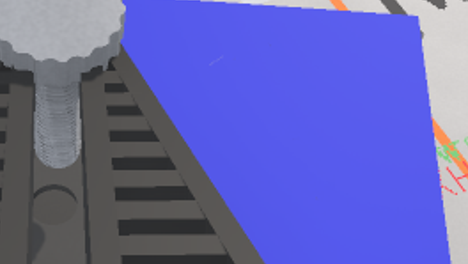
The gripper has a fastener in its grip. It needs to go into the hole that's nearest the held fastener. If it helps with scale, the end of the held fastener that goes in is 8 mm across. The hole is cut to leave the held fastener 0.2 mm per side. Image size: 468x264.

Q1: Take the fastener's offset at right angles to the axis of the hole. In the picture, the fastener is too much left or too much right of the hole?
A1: Too much right
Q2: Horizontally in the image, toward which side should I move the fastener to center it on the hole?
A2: The left.
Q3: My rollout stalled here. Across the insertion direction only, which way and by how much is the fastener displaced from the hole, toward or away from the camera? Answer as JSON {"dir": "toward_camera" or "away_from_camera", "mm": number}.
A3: {"dir": "away_from_camera", "mm": 4.8}
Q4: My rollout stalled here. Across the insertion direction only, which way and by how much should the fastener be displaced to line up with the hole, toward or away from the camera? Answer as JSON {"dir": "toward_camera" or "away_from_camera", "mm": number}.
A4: {"dir": "toward_camera", "mm": 4.8}
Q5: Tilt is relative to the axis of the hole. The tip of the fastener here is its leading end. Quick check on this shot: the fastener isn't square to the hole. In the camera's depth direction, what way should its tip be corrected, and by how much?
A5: Toward the camera, 6.9°
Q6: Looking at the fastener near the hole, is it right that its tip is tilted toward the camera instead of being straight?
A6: No
